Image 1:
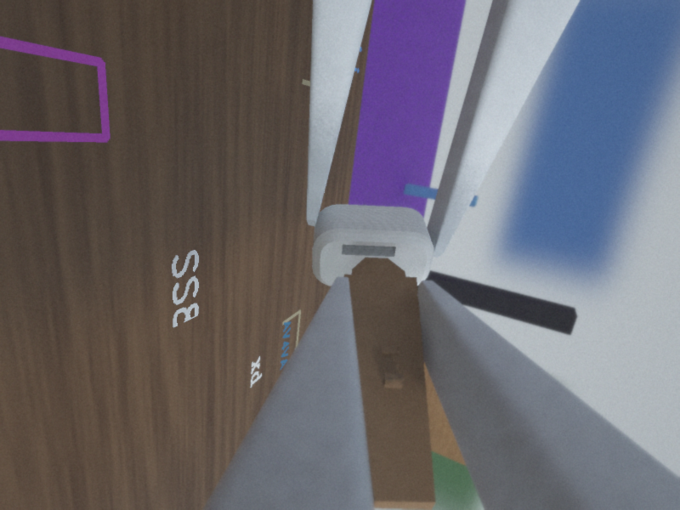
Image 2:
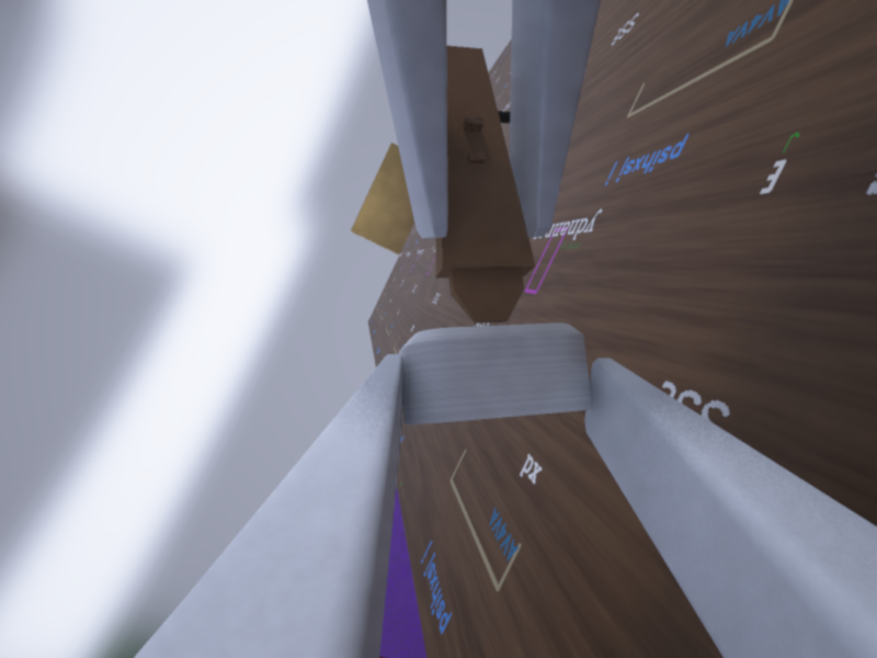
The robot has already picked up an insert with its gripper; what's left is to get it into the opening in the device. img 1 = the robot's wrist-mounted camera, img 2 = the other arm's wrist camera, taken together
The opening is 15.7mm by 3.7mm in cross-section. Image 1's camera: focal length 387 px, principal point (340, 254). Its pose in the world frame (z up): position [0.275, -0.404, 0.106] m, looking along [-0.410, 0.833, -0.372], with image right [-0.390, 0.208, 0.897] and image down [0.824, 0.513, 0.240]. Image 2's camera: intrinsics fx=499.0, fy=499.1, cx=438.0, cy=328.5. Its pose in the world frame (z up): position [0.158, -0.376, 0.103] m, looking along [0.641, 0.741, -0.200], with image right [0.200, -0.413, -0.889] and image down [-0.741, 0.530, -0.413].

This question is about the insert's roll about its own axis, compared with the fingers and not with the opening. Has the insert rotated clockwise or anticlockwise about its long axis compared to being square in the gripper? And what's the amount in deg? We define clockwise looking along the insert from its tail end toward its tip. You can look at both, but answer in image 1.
0°
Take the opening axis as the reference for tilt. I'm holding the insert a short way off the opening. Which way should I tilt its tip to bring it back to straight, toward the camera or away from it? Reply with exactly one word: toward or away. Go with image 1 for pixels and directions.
away
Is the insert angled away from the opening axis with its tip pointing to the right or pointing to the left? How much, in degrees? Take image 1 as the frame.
1° right
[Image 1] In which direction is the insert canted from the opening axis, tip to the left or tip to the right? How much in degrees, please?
1° right
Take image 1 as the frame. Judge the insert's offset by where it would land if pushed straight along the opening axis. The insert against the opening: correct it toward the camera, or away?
toward the camera
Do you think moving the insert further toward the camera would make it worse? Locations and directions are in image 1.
No
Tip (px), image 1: (376, 259)
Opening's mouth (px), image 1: (368, 250)
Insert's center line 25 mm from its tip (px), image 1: (383, 325)
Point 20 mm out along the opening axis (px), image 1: (373, 296)
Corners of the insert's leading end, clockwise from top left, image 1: (365, 257), (388, 258), (387, 261), (364, 260)
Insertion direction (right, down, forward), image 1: [0.00, -0.59, 0.81]
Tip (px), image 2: (491, 321)
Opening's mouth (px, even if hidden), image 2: (506, 327)
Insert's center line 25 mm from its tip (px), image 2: (477, 207)
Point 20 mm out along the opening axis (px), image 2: (496, 231)
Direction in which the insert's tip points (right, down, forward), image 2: [0.09, 0.97, -0.22]
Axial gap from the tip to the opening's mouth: 1.6 mm
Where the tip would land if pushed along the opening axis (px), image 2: (492, 329)
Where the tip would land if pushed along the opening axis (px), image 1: (375, 256)
